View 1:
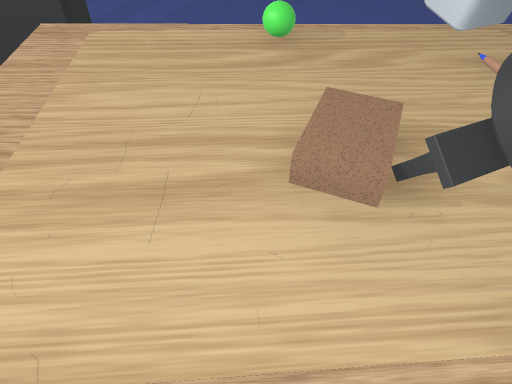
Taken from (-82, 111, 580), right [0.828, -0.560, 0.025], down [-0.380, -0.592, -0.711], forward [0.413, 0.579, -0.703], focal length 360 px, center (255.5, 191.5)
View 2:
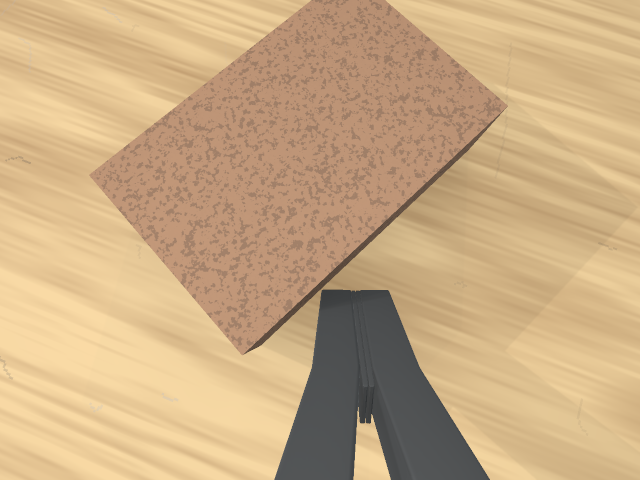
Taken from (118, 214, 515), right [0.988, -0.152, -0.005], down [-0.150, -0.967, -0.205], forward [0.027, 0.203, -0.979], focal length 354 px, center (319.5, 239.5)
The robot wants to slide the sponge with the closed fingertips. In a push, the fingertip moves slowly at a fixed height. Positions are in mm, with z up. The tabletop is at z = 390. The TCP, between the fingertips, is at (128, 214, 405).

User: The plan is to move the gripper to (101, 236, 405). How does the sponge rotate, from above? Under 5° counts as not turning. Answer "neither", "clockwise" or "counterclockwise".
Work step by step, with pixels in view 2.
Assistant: The push goes from (354, 306) to (258, 250).
In view 2, it goes mostly left.
The center of mass is at (304, 160).
The push's line passes below the center of mass.
Pushing left, below the center of mass, turns it clockwise.
Answer: clockwise
